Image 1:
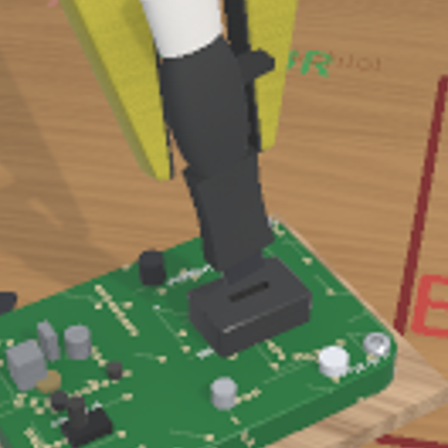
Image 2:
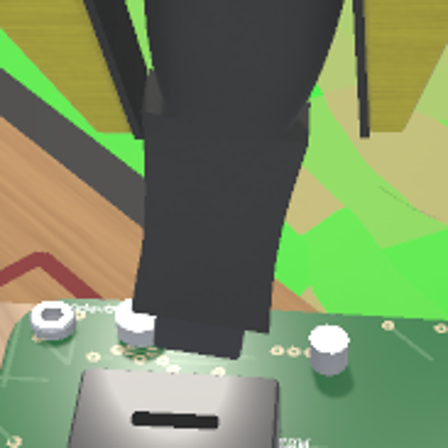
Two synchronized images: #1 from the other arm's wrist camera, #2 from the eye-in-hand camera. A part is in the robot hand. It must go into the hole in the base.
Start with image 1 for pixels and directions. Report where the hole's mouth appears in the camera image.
(249, 291)
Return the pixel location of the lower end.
(245, 274)
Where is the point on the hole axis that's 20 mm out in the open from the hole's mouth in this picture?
(248, 220)
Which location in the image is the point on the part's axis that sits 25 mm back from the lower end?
(225, 186)
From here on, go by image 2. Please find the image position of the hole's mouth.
(175, 420)
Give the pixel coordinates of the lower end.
(197, 348)
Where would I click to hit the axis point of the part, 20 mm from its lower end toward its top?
(215, 209)
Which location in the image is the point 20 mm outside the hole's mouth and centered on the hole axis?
(158, 291)
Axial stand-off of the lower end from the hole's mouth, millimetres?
8.8 mm
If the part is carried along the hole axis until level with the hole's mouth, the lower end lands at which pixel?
(202, 401)
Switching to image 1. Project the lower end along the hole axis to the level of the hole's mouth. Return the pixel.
(245, 304)
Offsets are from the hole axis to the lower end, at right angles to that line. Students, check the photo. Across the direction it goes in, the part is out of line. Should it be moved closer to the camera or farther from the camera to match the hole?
Farther
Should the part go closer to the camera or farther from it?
Farther
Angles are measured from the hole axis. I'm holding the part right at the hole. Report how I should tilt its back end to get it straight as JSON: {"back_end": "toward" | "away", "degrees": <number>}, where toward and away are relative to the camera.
{"back_end": "away", "degrees": 3.3}
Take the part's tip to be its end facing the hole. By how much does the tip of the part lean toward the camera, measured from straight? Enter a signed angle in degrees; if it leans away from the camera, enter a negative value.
-3.3°
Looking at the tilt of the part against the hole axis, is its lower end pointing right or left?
right
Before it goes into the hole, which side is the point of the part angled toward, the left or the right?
It's angled toward the right.
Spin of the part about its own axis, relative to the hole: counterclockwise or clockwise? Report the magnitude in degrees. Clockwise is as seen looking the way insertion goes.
0.8 degrees counterclockwise
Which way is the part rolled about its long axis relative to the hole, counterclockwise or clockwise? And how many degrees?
0.8 degrees counterclockwise
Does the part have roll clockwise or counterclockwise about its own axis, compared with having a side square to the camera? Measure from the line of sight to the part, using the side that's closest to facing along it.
counterclockwise
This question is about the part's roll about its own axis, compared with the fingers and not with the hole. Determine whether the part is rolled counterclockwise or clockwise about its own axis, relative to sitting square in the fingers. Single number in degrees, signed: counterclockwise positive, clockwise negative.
0.5
